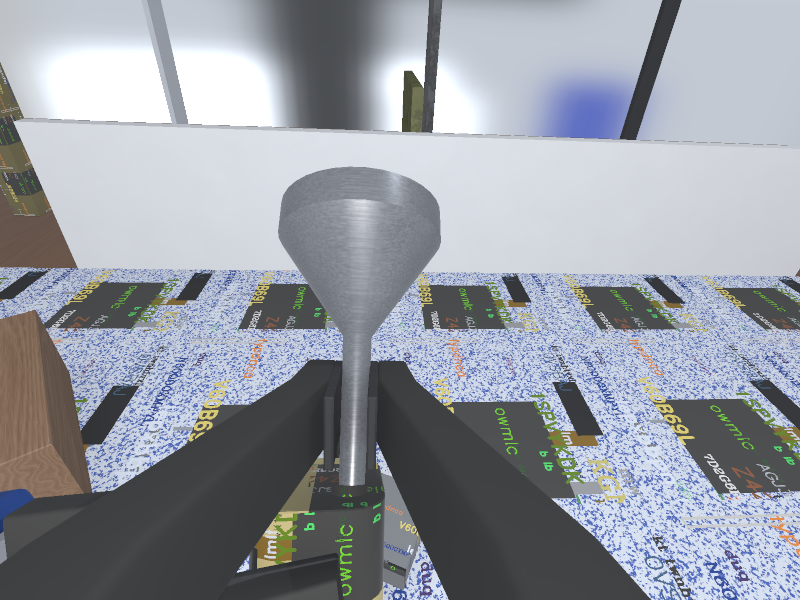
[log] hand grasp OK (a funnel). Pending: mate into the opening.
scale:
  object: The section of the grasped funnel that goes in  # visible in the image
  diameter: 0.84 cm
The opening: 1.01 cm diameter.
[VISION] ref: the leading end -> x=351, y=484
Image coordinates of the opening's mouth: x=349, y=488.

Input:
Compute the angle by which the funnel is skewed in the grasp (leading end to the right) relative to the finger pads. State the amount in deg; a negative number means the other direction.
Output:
0
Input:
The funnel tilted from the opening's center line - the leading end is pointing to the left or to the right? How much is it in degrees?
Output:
1 deg left
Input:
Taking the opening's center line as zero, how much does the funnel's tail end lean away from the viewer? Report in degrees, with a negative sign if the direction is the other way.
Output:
18
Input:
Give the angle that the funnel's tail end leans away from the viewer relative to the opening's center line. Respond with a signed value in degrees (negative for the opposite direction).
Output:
18
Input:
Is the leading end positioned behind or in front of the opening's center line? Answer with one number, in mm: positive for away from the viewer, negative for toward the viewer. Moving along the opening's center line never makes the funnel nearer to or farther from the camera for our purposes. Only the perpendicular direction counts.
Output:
-1.4
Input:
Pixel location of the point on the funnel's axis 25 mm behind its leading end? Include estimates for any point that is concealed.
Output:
x=355, y=387
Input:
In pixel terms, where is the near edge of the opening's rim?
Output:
x=349, y=497
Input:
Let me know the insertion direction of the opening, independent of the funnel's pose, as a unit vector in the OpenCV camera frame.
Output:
[-0.02, 1.00, -0.02]
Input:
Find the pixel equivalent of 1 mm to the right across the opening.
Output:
3.8
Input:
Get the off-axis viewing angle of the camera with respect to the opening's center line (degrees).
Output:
67
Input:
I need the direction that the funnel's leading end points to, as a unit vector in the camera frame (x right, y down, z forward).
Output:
[0.00, 0.95, -0.33]
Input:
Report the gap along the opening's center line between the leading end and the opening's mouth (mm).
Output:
1.8
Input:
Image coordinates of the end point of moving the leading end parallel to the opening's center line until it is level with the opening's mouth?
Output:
x=351, y=491
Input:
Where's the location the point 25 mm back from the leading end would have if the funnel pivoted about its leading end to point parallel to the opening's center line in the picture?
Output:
x=354, y=388
